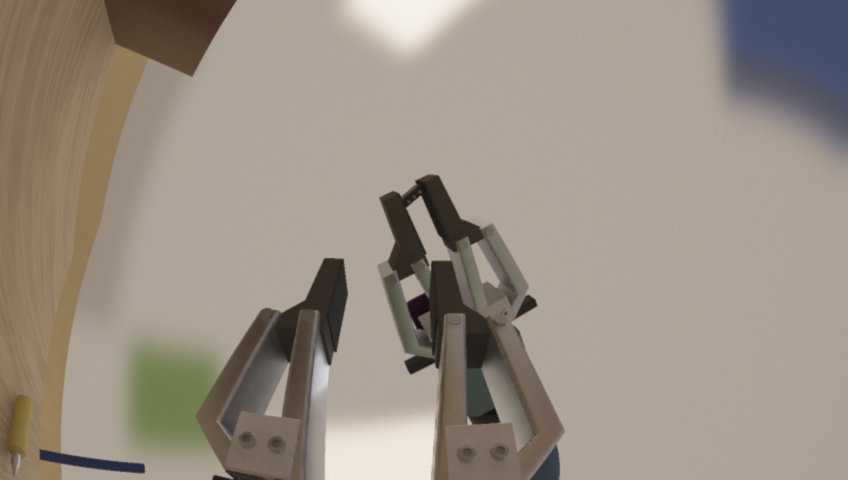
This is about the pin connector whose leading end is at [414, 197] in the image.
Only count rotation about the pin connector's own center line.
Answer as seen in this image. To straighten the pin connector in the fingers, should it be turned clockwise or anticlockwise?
clockwise
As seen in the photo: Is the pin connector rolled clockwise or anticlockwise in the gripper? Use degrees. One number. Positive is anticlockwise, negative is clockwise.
15.7
